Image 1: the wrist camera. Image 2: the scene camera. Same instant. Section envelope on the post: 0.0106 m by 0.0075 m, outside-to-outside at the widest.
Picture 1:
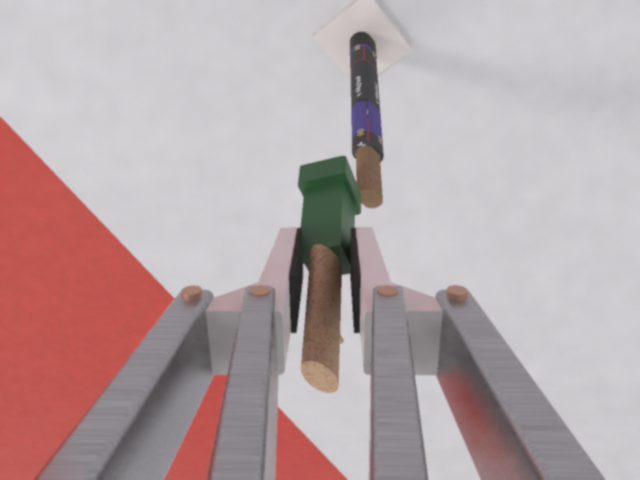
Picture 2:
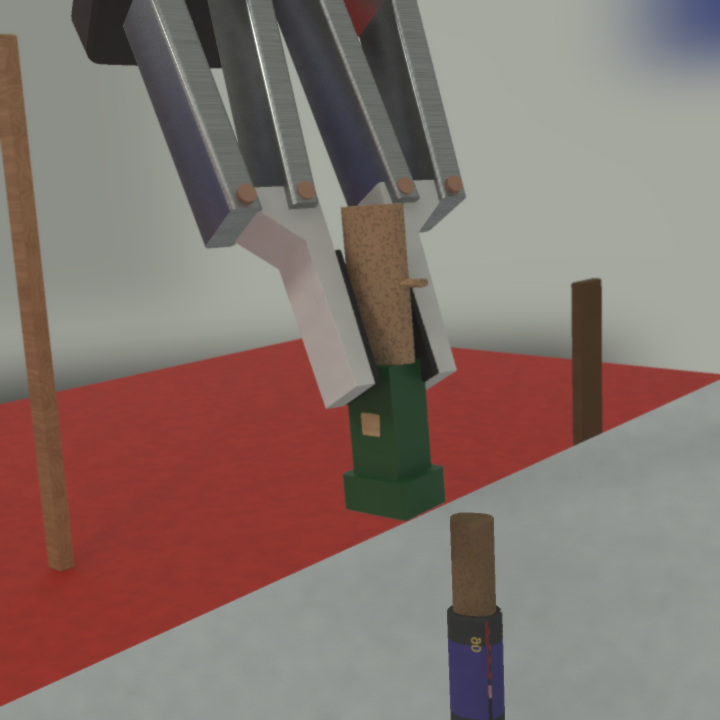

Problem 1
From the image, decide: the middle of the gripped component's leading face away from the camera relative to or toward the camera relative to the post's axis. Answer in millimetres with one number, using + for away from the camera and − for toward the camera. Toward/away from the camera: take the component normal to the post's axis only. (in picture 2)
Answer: +1.9

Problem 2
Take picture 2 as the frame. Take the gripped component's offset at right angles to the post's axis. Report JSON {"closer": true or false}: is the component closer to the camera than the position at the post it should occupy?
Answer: {"closer": false}

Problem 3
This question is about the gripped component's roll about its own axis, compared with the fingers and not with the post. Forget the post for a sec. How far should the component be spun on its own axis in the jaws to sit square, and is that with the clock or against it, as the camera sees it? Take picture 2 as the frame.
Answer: 18 degrees with the clock

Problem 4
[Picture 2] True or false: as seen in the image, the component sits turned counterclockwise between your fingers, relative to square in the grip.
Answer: True

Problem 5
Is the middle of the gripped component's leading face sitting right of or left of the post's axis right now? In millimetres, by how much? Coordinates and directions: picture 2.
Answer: Left, 18.3 mm

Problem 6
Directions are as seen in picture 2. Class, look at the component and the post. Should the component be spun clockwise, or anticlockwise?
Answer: anticlockwise
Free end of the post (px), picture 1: (369, 199)
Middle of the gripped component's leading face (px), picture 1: (331, 180)
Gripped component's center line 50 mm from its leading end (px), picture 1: (324, 302)
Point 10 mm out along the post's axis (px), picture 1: (370, 219)
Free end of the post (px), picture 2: (471, 517)
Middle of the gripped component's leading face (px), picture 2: (395, 505)
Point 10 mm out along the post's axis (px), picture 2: (470, 478)
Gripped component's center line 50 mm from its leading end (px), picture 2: (379, 302)
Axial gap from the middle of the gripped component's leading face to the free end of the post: 3.0 mm
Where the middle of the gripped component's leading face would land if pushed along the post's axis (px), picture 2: (396, 517)
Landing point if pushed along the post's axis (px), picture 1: (331, 174)

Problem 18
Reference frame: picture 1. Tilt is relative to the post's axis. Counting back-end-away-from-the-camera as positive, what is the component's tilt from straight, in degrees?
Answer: -2 degrees

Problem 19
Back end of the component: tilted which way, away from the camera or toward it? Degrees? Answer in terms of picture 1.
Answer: Toward the camera, 2°
